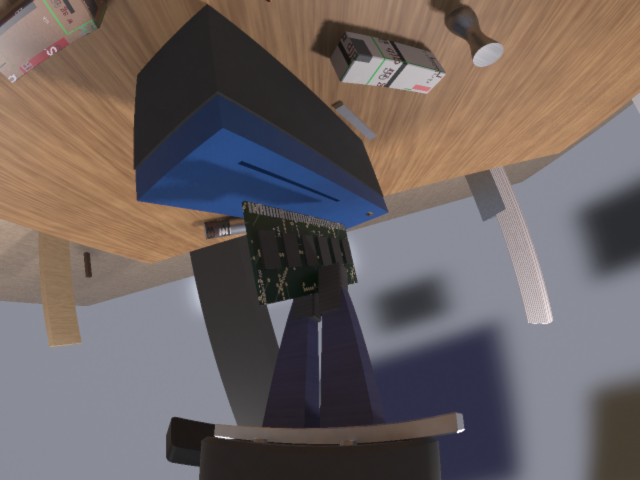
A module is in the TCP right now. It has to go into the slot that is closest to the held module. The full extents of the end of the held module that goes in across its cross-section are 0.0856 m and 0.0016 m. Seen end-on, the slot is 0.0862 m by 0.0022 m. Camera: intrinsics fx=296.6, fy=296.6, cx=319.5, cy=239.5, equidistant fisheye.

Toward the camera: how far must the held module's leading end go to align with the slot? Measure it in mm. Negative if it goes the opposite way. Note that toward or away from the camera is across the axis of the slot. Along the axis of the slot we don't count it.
-0.8
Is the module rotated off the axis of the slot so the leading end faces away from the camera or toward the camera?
Toward
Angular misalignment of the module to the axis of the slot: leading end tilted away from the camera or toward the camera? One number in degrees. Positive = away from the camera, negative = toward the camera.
-2.2
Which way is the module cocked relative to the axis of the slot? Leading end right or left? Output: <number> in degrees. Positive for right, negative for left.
4.2
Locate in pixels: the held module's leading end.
(306, 215)
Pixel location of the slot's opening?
(301, 186)
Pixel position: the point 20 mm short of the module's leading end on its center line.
(316, 259)
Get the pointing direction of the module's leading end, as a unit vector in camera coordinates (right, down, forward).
[-0.21, -0.97, 0.16]
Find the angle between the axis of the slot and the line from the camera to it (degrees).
67.9°
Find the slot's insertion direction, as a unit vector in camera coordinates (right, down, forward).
[-0.28, -0.94, 0.19]
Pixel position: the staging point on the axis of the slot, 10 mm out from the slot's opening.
(307, 205)
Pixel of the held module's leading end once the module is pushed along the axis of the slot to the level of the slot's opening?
(298, 186)
